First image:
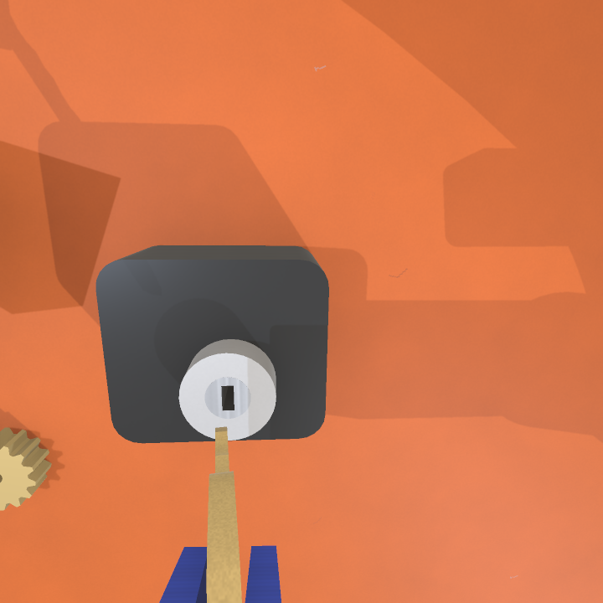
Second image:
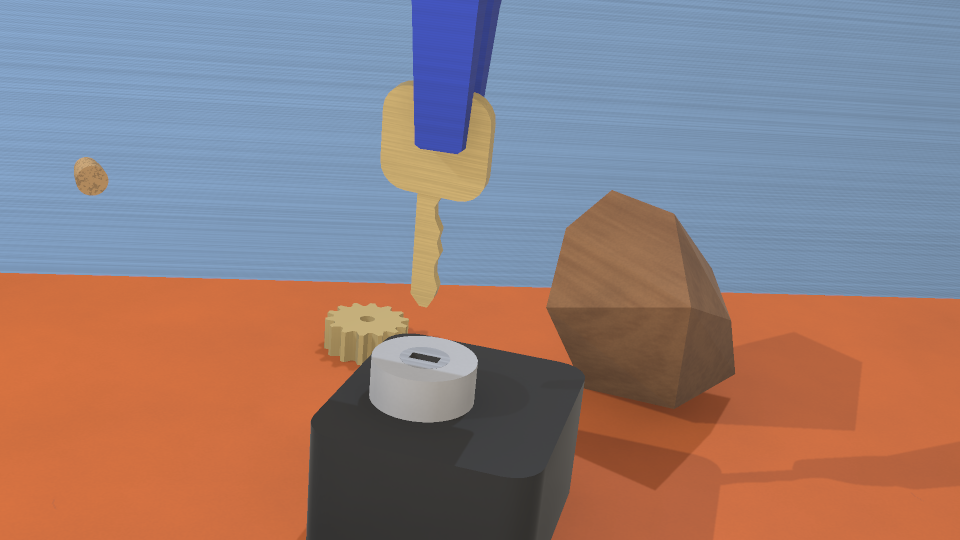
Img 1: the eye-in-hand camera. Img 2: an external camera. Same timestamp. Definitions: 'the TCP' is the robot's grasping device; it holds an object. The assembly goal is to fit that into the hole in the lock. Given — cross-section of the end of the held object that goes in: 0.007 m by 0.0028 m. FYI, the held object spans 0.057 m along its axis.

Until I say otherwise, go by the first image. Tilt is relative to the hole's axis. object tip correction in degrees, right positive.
7

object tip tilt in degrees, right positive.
-7

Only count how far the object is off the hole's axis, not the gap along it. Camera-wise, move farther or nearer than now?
Nearer

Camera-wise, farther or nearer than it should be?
Farther

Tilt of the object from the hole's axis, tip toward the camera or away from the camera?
Away

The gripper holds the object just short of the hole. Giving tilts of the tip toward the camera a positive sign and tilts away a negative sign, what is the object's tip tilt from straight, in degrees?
-4°
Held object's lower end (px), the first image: (221, 430)
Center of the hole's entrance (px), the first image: (227, 398)
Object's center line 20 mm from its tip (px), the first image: (222, 482)
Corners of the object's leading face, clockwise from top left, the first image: (215, 427), (226, 426), (227, 434), (215, 435)
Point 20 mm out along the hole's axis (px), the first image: (218, 439)
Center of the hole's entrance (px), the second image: (424, 357)
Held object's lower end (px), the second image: (424, 304)
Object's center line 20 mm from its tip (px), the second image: (430, 233)
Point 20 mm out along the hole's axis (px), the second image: (430, 285)
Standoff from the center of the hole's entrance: 15 mm
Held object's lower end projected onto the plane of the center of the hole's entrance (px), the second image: (420, 356)
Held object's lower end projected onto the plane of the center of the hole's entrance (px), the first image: (228, 401)
